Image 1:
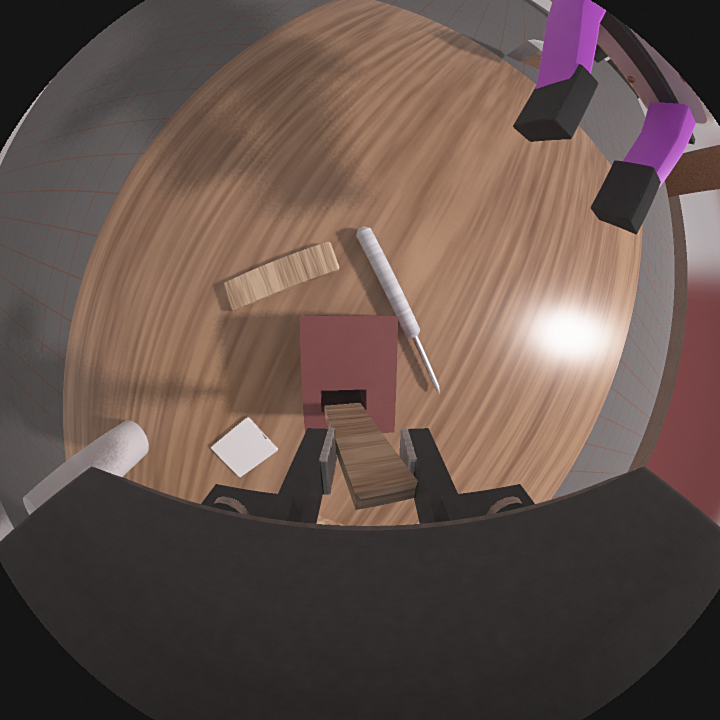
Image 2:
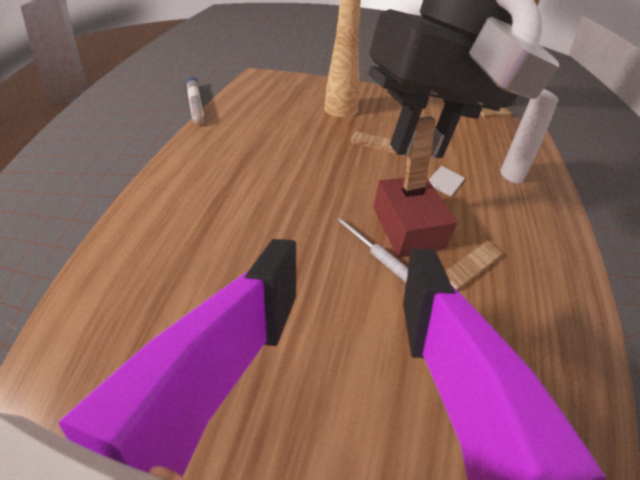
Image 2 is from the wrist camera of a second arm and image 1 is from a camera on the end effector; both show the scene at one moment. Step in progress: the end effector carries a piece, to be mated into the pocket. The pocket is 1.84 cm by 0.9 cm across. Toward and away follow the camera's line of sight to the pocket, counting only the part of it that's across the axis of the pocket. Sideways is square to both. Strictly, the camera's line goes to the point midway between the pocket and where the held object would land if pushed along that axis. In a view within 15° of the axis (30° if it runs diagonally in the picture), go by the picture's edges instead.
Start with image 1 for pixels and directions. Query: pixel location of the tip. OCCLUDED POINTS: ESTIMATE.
(342, 409)

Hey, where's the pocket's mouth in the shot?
(343, 400)

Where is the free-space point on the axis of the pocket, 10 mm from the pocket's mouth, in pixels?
(345, 409)

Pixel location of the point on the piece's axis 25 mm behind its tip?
(356, 437)

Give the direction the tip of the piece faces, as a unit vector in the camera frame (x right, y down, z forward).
[-0.27, -0.18, 0.95]

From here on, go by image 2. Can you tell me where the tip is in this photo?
(414, 187)

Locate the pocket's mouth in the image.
(415, 191)

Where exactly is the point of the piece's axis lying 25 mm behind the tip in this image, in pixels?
(418, 158)

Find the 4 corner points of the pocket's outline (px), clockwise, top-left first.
(400, 188), (423, 186), (429, 194), (406, 197)

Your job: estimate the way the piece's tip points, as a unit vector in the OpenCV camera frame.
[0.06, 0.66, 0.75]

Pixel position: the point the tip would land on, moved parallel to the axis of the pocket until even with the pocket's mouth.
(414, 188)

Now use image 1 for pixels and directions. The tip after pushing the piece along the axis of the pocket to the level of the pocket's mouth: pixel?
(342, 408)

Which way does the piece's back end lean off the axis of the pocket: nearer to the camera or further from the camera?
Further

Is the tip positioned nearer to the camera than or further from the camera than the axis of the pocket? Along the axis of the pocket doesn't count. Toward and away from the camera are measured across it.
Further

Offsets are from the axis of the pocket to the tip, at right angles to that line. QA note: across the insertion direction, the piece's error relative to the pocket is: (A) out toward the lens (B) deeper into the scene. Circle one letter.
B

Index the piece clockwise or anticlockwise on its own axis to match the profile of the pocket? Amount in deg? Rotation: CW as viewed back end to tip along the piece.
1° clockwise

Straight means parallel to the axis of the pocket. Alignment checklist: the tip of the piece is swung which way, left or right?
left

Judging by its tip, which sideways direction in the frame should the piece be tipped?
Right
